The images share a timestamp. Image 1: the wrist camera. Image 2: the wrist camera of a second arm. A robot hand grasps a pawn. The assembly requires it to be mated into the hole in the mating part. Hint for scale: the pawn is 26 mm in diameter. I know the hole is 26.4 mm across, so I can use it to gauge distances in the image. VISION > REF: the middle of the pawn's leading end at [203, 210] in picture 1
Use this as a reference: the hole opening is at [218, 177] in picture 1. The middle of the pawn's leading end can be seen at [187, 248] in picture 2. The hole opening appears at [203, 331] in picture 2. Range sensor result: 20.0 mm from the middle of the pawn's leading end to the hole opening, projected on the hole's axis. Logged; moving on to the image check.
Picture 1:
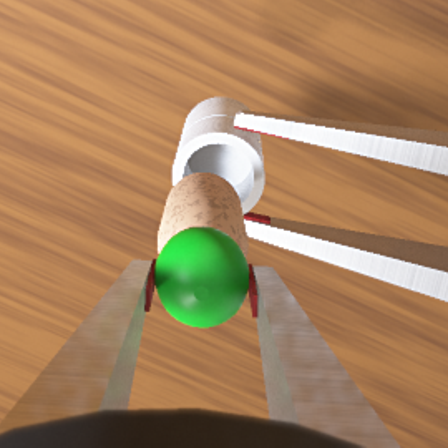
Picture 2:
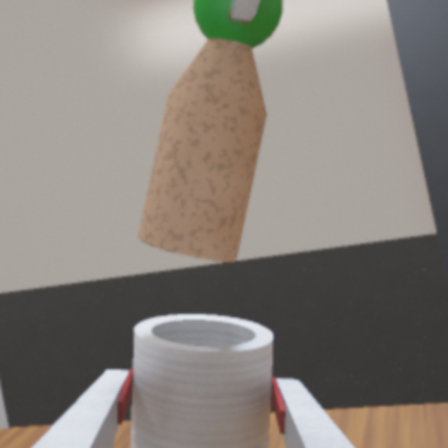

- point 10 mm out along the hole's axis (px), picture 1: [217, 187]
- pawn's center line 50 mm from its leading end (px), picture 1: [202, 257]
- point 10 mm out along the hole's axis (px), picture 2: [204, 291]
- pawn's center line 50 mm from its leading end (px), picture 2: [227, 57]
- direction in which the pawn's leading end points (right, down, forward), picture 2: [-0.21, 0.98, -0.02]
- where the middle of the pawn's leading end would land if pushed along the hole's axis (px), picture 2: [184, 327]
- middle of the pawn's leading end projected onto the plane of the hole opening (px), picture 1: [206, 187]

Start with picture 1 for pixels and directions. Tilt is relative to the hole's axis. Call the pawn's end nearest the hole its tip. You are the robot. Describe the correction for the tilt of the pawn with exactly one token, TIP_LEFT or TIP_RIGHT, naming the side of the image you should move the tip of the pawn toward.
TIP_RIGHT

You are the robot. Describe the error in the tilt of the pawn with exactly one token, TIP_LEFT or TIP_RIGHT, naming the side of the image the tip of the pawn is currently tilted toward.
TIP_LEFT

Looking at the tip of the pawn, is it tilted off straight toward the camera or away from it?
Away

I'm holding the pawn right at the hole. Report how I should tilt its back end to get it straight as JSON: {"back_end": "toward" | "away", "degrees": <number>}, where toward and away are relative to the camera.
{"back_end": "away", "degrees": 10}

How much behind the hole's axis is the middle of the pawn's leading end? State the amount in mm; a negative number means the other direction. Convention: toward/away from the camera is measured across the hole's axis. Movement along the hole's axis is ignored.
4.5

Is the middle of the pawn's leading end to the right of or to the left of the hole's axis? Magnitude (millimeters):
left, 4.0 mm

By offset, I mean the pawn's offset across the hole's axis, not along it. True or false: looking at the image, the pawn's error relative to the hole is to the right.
False

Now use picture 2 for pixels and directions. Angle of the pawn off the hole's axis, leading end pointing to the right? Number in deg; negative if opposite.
-10

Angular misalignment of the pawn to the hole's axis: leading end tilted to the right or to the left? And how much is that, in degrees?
left, 10°
